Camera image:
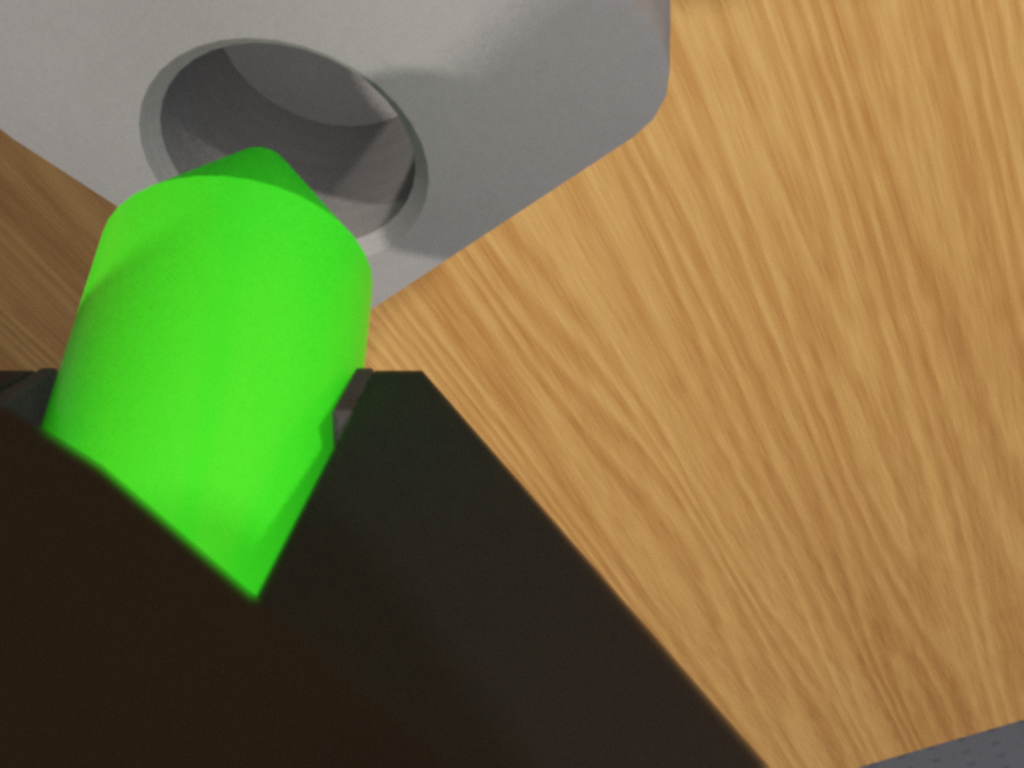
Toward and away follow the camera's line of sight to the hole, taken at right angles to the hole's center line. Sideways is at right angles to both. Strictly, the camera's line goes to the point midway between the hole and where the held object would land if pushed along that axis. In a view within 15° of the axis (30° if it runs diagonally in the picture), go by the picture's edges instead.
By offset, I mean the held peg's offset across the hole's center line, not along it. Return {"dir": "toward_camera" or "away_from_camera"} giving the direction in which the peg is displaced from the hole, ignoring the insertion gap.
{"dir": "toward_camera"}

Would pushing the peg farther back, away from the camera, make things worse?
No

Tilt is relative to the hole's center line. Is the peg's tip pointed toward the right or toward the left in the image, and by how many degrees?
Toward the left, 5.3°

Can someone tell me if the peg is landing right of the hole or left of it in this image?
It's landing left of it.

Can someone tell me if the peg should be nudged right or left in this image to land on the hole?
It should be nudged right.
